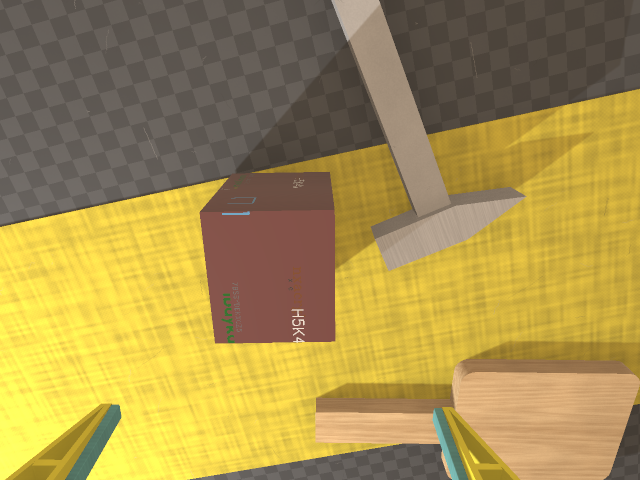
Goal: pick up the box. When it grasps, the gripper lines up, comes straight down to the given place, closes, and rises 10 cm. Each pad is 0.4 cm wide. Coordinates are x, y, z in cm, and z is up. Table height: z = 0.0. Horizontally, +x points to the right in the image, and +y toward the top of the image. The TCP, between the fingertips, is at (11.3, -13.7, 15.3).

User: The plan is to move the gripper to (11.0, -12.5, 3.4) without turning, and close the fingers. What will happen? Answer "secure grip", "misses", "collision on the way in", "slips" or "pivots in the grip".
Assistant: secure grip

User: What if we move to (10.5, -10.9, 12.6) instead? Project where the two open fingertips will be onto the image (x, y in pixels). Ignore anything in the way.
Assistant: (118, 268) and (393, 272)

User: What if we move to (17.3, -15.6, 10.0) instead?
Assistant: (340, 352) and (548, 355)

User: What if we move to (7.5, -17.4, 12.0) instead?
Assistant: (70, 427) and (296, 429)

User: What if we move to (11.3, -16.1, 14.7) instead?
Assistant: (143, 458) and (420, 460)
